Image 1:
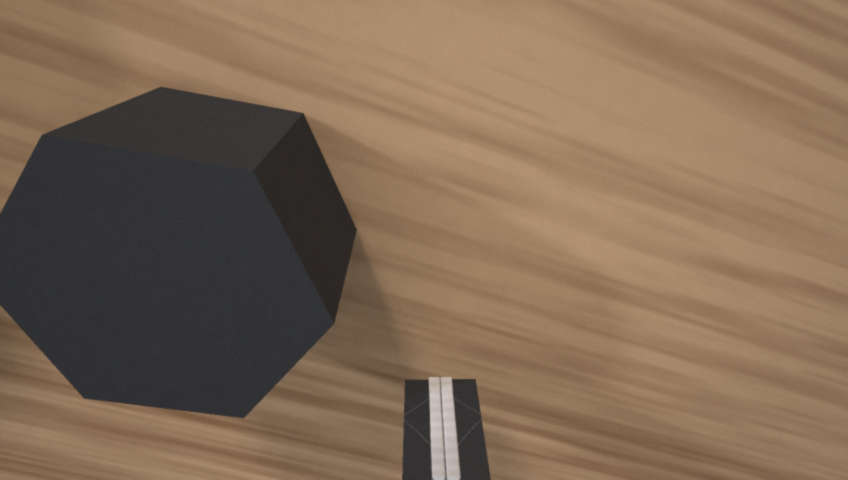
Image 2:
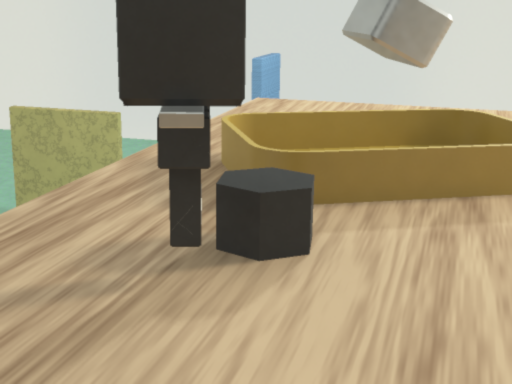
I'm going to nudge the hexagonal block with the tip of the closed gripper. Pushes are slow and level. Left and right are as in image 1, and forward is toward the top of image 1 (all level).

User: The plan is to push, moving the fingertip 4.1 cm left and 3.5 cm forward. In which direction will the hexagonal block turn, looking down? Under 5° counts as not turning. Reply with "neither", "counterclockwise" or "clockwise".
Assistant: neither

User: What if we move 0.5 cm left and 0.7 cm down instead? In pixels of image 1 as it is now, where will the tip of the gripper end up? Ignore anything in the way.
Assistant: (418, 377)

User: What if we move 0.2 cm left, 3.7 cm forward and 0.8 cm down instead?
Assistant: (428, 235)

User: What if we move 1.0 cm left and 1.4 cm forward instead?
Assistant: (394, 350)

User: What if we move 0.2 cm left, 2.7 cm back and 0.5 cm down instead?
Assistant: (428, 462)
